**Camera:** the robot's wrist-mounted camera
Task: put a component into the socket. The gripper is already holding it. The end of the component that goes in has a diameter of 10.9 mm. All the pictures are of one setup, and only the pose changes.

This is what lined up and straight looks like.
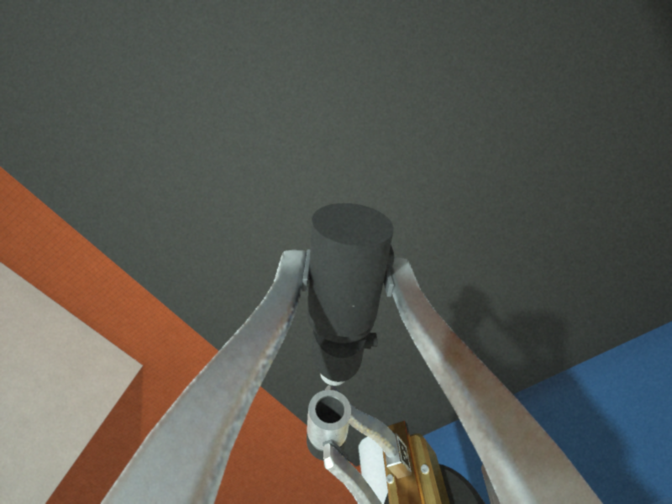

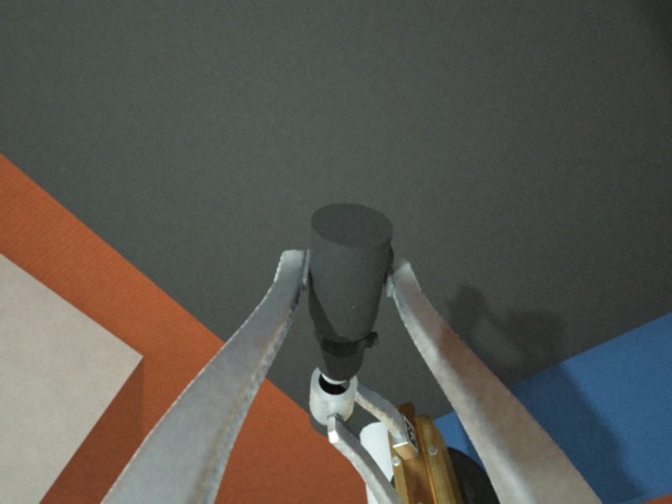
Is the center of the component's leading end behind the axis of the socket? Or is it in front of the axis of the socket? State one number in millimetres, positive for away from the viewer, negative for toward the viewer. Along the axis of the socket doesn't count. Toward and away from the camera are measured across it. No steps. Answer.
+1.5
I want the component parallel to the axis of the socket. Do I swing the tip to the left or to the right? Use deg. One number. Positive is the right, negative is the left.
-1
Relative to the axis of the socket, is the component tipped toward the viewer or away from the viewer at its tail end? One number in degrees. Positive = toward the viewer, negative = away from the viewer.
0
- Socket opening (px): (334, 380)

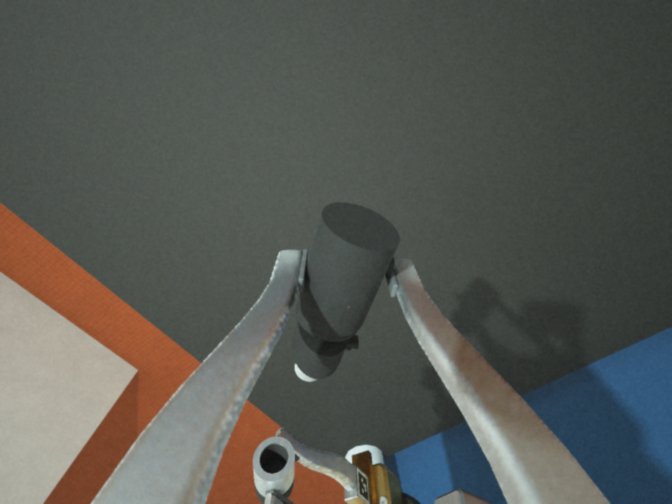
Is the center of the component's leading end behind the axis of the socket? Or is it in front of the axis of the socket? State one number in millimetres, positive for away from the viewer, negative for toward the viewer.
+6.4
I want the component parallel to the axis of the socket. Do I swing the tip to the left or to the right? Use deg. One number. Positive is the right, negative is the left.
+11
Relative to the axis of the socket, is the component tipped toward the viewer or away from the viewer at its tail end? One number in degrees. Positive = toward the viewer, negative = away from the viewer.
+2
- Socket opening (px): (274, 457)

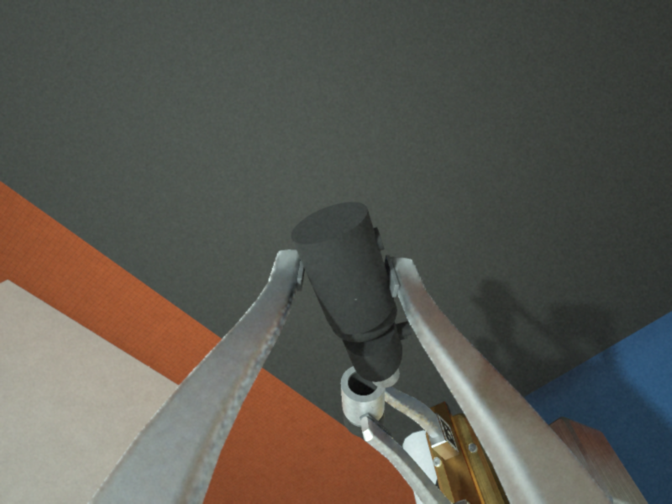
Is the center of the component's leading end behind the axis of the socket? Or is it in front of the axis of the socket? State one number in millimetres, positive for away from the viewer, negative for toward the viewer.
-5.9
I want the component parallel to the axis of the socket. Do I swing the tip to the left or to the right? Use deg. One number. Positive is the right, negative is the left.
-16
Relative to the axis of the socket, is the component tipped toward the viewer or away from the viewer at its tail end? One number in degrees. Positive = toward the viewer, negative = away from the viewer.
-1
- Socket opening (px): (362, 382)
